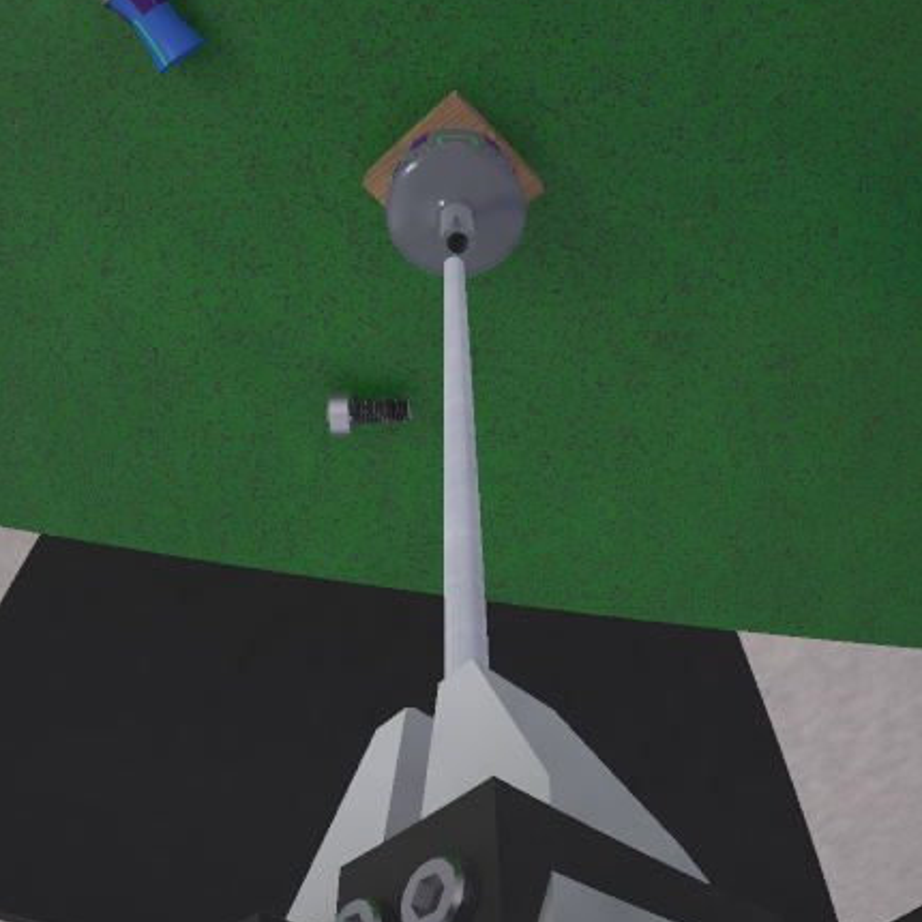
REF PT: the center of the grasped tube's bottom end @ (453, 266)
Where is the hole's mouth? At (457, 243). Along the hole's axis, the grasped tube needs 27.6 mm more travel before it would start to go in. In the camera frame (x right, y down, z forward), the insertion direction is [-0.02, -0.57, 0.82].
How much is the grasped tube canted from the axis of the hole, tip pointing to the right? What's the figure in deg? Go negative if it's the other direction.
0

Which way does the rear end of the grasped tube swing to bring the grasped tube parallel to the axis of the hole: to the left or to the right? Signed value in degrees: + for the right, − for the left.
0

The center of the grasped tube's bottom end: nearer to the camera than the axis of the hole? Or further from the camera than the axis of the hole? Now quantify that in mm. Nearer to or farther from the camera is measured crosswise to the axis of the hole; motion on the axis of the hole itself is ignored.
1.5 mm nearer

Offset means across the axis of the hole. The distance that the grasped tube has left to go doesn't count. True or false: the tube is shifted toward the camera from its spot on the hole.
True

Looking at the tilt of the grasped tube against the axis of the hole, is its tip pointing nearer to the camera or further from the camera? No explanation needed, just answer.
Nearer

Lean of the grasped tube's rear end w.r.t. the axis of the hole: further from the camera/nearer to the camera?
Further
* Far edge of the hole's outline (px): (458, 253)
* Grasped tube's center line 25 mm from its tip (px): (455, 299)
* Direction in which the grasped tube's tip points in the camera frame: [-0.01, -0.60, 0.80]
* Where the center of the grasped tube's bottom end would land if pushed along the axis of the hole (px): (452, 238)
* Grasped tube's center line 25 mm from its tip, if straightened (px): (455, 296)
